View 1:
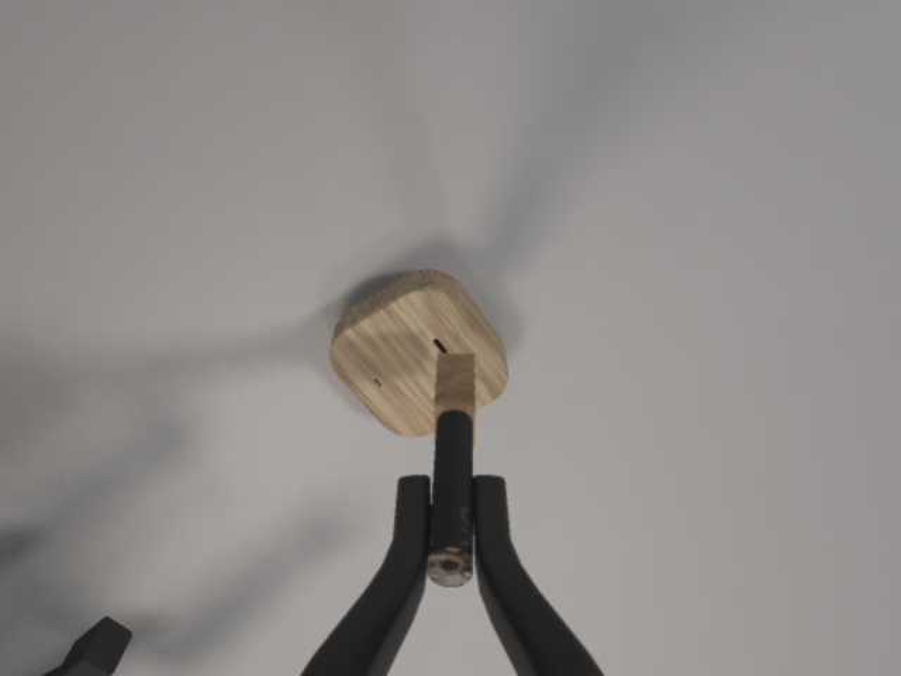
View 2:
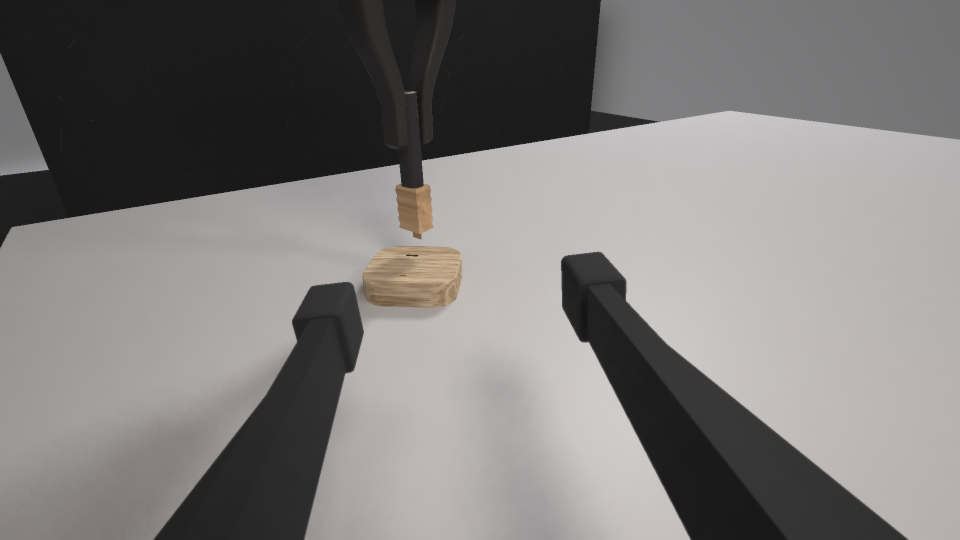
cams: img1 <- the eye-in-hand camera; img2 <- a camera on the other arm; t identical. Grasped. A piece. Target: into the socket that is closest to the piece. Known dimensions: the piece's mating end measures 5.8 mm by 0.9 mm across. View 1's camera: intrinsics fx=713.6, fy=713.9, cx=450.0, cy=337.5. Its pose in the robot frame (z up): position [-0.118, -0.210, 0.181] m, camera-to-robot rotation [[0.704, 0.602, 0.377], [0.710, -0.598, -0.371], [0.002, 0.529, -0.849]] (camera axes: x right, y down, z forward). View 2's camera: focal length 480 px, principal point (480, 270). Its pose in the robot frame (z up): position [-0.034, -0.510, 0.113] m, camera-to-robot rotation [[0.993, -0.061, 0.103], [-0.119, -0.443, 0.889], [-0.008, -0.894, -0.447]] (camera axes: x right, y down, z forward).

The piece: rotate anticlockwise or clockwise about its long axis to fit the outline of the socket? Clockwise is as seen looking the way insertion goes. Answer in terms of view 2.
Anticlockwise
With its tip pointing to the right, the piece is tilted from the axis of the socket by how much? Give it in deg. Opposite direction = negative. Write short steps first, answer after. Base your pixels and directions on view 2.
Tip at (417, 237)
50 mm back along its center line: (408, 137)
If it were straight, that would be at (410, 136)
The difference has a component of 1.9 px to the left
At about 2.22 px/mm, that's 1.9 / 2.22 = 0.9 mm
Its rear end leans asin(0.9 / 50) = 1° that way, so its tip points to the right
Answer: 1
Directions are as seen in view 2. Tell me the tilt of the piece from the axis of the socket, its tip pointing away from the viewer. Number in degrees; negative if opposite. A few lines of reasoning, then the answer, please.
If it were straight, the piece would be seen about 68° from end-on
It's seen about 66° from end-on
Its rear end leans 68 - 66 = 2° toward the viewer, so its tip points away from the viewer
Answer: 2
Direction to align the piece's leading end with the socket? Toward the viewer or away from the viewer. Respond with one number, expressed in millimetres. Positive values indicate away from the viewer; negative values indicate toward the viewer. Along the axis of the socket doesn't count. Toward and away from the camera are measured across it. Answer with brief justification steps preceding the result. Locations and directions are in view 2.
View 2: tip at (417, 237), socket at (412, 255)
View 1: tip at (456, 363), socket at (440, 347)
Let g be the gap along the axis, d the offset away from view 2's camera, and s the offset to the right in view 2
s ≈ 3.3 mm
In view 2 it looks 8.6 mm out along the axis: 0.91 g + 0.41 d = 8.6
In view 1 it looks 4.4 mm out along the axis: 0.54 g - 0.62 d + 0.57 s = 4.4
Solving: g = 8.1 mm, d = 3.0 mm
Answer: -3.0
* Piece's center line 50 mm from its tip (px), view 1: (452, 495)
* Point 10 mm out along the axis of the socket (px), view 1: (440, 367)
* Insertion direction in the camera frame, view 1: [0.00, -0.53, 0.85]
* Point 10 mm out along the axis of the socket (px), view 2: (410, 237)
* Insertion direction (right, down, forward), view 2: [0.01, 0.89, 0.45]
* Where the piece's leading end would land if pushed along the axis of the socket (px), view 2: (418, 252)
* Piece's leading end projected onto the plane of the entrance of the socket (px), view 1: (456, 347)
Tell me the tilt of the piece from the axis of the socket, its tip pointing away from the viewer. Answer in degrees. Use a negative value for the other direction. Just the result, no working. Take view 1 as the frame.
0
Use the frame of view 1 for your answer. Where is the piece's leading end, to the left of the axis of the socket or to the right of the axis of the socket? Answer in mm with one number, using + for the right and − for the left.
4.4
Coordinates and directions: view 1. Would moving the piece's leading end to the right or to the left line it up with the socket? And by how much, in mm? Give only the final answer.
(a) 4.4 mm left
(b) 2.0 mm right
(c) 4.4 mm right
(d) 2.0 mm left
a
